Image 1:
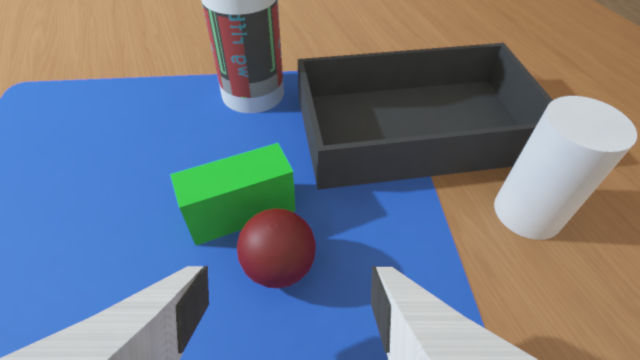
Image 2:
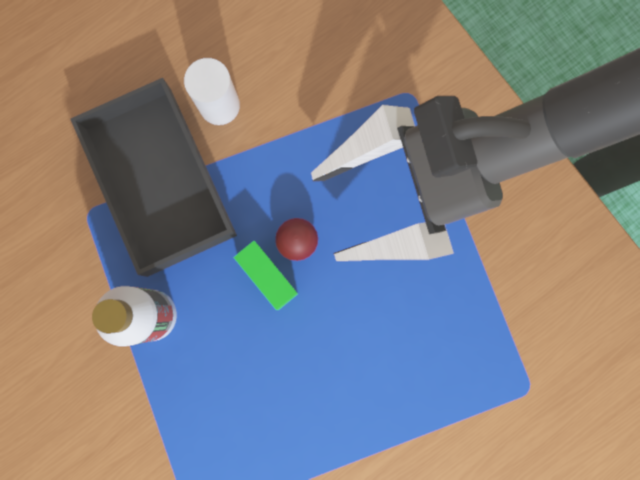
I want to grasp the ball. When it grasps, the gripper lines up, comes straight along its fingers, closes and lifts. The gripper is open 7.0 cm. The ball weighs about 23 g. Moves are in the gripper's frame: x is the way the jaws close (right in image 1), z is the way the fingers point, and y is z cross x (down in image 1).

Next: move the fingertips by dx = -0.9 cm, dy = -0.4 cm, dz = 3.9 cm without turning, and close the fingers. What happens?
It's held firmly, and lifts cleanly.

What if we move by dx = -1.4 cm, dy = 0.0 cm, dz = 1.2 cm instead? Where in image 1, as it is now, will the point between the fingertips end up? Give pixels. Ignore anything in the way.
(261, 274)

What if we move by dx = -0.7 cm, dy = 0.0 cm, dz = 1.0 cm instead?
(277, 275)

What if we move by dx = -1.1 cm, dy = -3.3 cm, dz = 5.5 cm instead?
(275, 185)

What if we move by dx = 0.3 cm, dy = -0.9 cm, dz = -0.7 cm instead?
(296, 271)

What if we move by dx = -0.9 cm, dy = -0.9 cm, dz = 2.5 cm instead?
(273, 245)

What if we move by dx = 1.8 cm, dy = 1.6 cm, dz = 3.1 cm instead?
(328, 289)
